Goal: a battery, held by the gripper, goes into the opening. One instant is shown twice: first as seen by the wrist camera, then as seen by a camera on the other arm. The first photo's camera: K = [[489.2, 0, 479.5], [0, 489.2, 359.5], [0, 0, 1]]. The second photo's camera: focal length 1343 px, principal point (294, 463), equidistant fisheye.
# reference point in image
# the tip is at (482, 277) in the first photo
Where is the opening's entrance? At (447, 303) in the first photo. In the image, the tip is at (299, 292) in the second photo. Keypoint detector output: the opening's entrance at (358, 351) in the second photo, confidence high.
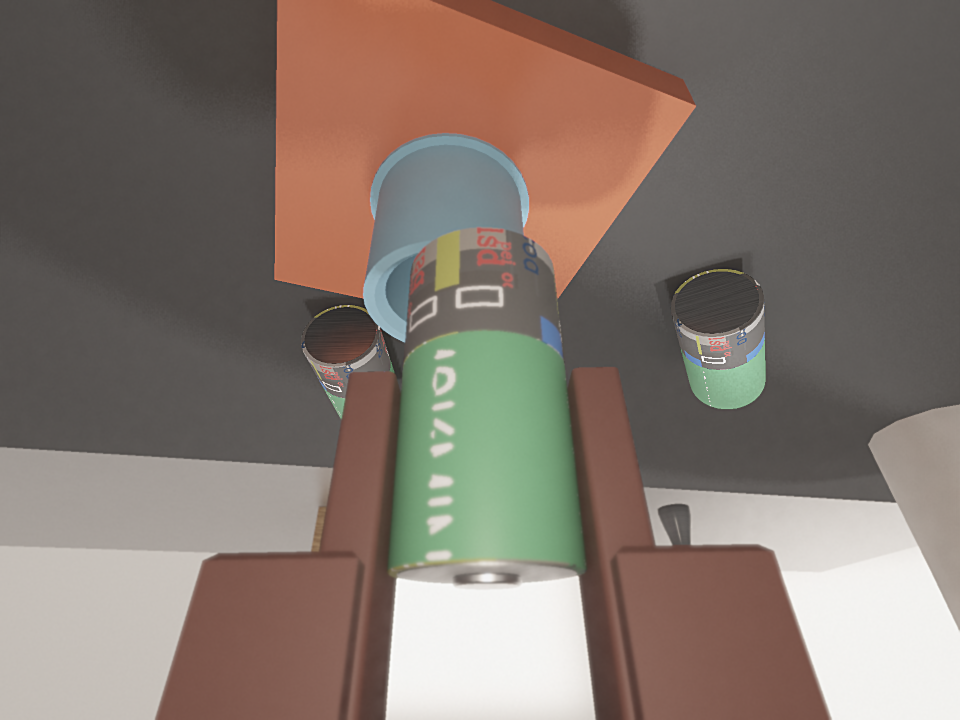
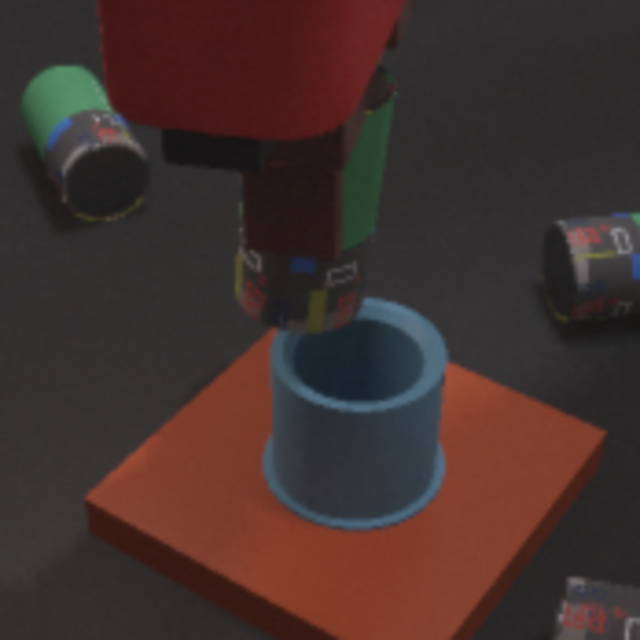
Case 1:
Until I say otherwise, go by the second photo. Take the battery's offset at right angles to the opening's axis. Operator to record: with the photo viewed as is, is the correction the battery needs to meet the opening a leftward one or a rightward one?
Rightward

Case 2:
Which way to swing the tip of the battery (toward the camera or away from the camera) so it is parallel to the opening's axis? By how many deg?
toward, 1°

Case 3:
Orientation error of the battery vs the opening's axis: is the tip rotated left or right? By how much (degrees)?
left, 5°

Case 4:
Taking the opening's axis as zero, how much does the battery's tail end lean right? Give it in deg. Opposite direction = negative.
5

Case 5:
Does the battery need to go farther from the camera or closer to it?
Closer to the camera, by 10.5 mm.

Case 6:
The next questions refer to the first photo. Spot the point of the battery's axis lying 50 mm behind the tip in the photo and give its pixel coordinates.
(486, 576)

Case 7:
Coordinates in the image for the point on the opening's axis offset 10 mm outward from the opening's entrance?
(445, 340)

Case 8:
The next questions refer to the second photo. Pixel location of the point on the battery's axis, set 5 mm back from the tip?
(302, 273)

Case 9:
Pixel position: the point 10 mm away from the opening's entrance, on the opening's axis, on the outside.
(360, 312)

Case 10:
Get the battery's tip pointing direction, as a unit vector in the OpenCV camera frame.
[-0.08, 0.69, 0.72]

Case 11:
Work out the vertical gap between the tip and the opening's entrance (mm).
6.4 mm

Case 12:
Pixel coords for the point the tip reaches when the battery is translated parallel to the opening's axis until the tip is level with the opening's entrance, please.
(299, 317)

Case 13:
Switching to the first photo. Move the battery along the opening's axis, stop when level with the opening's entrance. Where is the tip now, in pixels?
(481, 253)
